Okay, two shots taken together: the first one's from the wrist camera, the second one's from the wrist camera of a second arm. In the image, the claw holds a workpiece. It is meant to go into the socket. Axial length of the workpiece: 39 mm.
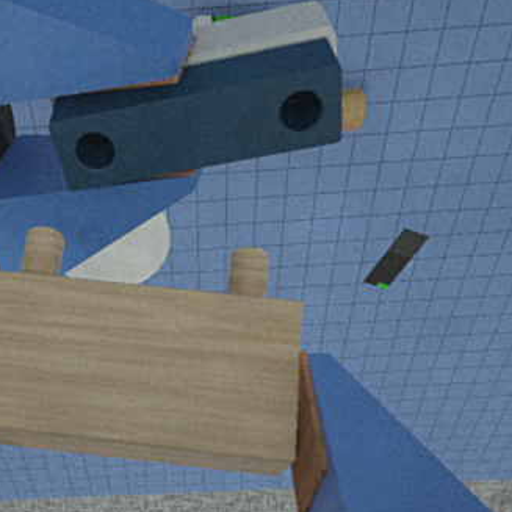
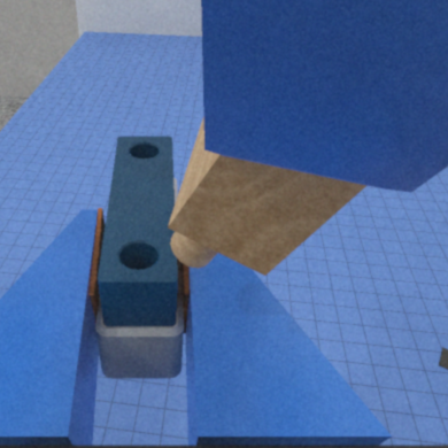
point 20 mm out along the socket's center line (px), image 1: (200, 191)
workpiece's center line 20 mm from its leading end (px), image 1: (133, 345)
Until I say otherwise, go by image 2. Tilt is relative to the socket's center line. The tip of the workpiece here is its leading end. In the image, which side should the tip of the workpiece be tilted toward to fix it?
Right
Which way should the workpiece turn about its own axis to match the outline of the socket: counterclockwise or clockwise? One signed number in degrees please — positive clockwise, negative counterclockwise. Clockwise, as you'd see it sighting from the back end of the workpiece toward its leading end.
-12
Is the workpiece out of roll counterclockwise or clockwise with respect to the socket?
clockwise
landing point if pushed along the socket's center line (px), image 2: (205, 229)
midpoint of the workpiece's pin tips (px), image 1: (147, 244)
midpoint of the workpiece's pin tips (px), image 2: (209, 174)
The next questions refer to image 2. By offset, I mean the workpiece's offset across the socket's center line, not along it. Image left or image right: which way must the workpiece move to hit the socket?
Image left
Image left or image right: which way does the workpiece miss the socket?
Image right
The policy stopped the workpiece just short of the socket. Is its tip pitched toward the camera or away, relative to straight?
Its tip is pitched away from the camera.
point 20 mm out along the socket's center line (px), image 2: (139, 110)
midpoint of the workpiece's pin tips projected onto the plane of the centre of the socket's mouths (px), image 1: (148, 205)
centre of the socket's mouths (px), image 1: (195, 133)
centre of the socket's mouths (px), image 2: (142, 194)
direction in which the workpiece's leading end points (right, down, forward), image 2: [-0.39, 0.58, 0.72]
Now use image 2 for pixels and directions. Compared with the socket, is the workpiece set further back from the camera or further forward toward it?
Further forward
